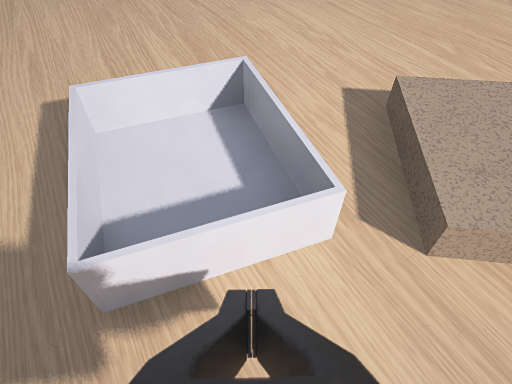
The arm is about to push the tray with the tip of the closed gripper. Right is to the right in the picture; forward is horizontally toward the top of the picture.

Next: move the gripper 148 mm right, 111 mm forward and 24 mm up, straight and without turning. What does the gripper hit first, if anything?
Nothing

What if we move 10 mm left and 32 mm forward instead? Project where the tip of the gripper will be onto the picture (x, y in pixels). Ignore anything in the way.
(231, 245)
